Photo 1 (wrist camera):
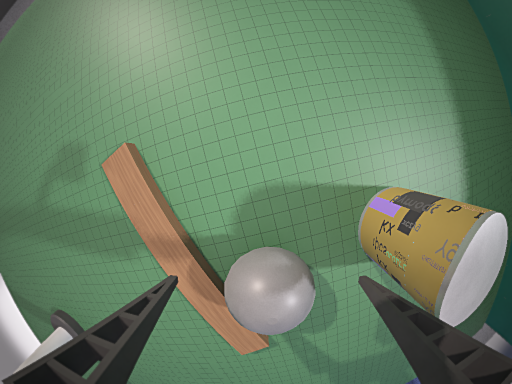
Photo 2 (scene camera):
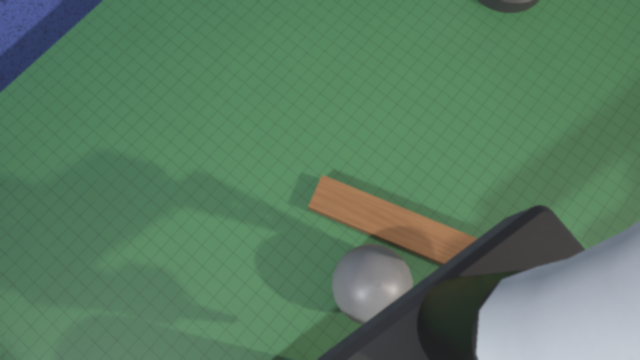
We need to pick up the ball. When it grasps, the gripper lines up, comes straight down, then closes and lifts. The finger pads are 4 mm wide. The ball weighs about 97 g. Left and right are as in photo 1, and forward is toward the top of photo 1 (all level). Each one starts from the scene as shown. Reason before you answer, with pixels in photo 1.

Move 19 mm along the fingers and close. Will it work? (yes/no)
Open fingertips: (187, 264) and (347, 265)
Their height above the table: 47 mm
Way in: clear.
The fingers overlap it by 9 mm from their tips.
They meet a corner or a slope.
That's too steep for friction to hold.
Answer: no

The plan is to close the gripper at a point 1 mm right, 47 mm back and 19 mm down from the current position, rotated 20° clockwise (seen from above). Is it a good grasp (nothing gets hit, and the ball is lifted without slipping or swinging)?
Open fingertips: (198, 298) and (328, 332)
Their height above the table: 47 mm
Way in: clear.
The fingers overlap it by 16 mm from their tips.
They meet a corner or a slope.
That's too steep for friction to hold.
Answer: No
